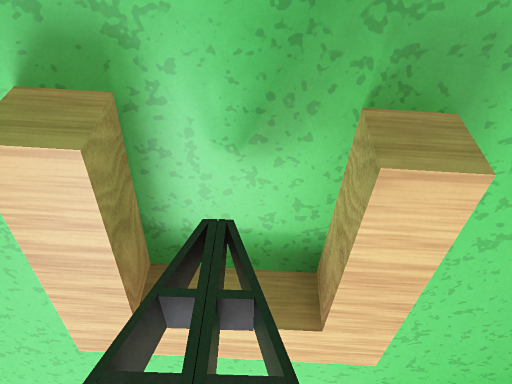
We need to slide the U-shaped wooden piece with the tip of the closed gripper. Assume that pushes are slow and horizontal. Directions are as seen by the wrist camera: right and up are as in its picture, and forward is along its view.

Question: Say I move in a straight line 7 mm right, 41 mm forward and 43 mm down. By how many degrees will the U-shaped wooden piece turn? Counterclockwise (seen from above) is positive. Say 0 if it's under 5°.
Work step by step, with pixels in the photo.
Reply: The push goes from (218, 229) to (248, 341).
In the photo, it goes mostly down.
The center of mass is at (232, 271). Projected to the push's height, it's at (230, 288).
The push's line passes through the center of mass.
Pushing down, through the center of mass, slides it with almost no turn.
Answer: 0

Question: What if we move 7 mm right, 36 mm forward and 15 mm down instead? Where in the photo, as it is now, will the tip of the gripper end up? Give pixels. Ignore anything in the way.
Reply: (249, 262)
